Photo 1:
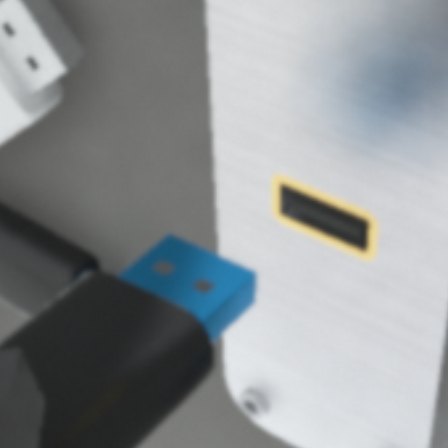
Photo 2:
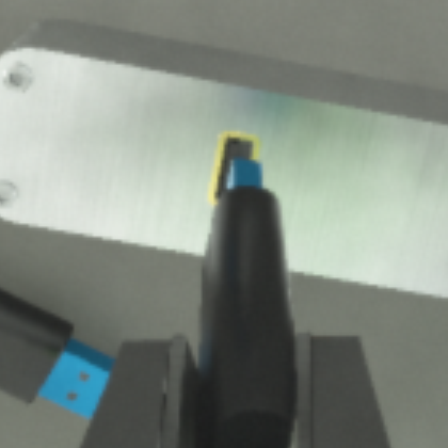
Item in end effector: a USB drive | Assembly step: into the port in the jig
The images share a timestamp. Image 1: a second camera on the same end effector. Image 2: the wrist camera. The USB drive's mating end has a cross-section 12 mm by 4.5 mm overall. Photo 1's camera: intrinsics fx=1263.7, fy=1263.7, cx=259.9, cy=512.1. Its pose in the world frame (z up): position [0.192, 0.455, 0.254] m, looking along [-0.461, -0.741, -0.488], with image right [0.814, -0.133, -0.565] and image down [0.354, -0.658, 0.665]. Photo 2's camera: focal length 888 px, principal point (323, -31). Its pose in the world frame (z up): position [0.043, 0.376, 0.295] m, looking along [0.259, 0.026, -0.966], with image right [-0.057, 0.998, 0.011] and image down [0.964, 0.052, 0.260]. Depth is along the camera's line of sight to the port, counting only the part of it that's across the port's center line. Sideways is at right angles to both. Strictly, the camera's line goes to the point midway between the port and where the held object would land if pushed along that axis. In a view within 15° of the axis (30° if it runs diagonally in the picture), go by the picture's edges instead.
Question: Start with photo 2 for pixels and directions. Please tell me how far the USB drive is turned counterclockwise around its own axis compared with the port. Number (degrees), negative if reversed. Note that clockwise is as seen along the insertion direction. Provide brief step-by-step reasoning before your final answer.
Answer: Across its tip, its midline runs from (226, 190) to (254, 194)
Matched to the port, that would run from (226, 190) to (254, 194)
So it's rolled about 0°
Answer: 0
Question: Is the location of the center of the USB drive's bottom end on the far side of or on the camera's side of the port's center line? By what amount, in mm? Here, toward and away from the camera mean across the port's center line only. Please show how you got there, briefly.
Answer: Photo 2: tip at (240, 192), port at (234, 170)
Photo 1: tip at (212, 267), port at (323, 217)
Let g be the gap along the axis, d the offset away from photo 2's camera, and s the offset to the right in photo 2
s ≈ 1.6 mm
In photo 2 it looks 3.1 mm out along the axis: 0.47 g + 0.88 d - 0.01 s = 3.1
In photo 1 it looks 12.6 mm out along the axis: 0.76 g - 0.36 d - 0.55 s = 12.6
Solving: g = 15.5 mm, d = -4.7 mm
Answer: camera's side, 4.7 mm
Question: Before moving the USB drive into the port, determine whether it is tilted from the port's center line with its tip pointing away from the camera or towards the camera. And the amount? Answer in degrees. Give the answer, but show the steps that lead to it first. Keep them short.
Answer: Tip at (240, 192)
30 mm back along its center line: (244, 322)
If it were straight, that would be at (221, 314)
The difference has a component of 5.8 px away from the camera
At about 6.97 px/mm, that's 5.8 / 6.97 = 0.8 mm
Its tail end leans asin(0.8 / 30) = 2° that way, so its tip points towards the camera
Answer: towards, 2 degrees
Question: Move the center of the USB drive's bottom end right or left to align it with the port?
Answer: left
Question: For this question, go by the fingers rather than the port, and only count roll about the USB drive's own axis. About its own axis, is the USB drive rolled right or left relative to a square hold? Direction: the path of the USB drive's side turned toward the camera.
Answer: right
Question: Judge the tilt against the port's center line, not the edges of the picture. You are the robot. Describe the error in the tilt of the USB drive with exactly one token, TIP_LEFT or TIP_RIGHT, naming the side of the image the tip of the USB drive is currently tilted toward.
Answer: TIP_LEFT
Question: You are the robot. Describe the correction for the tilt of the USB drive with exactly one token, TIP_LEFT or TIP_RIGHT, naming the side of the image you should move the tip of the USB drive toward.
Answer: TIP_RIGHT
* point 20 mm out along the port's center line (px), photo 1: (225, 317)
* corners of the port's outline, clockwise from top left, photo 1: (279, 180), (370, 220), (367, 254), (279, 214)
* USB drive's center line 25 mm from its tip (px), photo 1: (72, 391)
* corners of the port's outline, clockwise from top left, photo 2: (225, 135), (255, 141), (241, 205), (213, 200)
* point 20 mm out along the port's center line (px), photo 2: (222, 233)
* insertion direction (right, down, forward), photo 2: [-0.01, -0.26, 0.97]
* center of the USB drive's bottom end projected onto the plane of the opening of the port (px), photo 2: (247, 147)
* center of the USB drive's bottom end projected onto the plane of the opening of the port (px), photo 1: (289, 192)
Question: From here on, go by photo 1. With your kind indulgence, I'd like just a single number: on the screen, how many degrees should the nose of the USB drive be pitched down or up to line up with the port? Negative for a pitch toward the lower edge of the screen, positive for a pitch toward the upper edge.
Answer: +2°
